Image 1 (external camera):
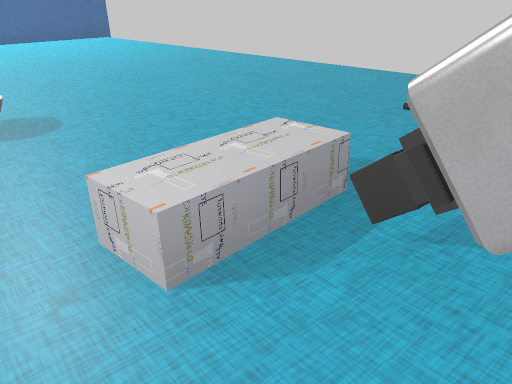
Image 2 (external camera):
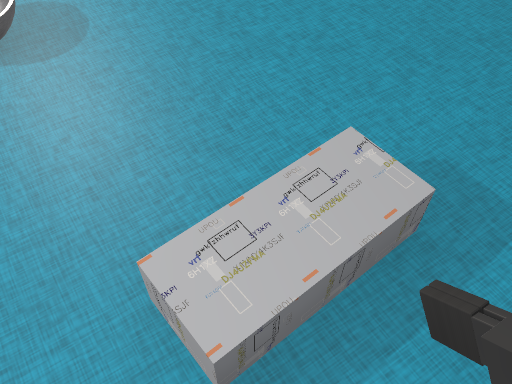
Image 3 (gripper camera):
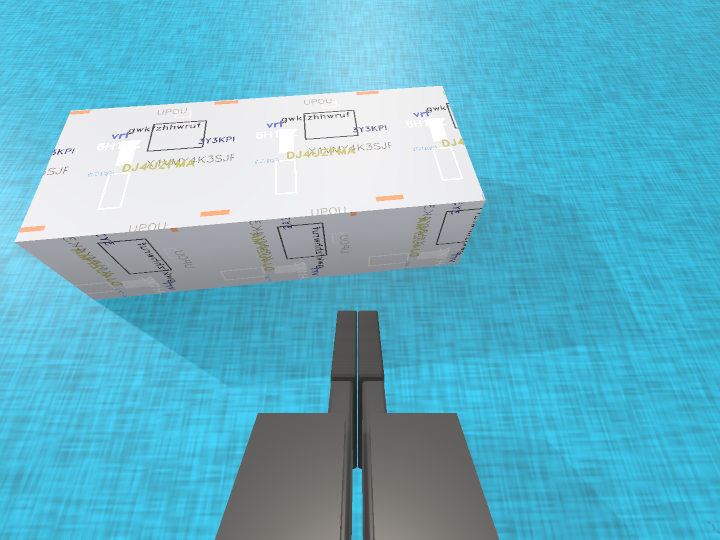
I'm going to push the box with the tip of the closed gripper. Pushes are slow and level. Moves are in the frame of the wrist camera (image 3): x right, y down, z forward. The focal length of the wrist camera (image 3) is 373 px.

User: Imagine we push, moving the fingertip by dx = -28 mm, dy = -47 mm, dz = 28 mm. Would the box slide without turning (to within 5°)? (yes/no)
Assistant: yes

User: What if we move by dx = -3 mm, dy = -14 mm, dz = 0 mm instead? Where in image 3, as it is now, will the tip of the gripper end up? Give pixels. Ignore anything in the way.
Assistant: (346, 301)

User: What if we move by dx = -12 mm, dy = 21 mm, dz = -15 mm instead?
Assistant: (310, 448)
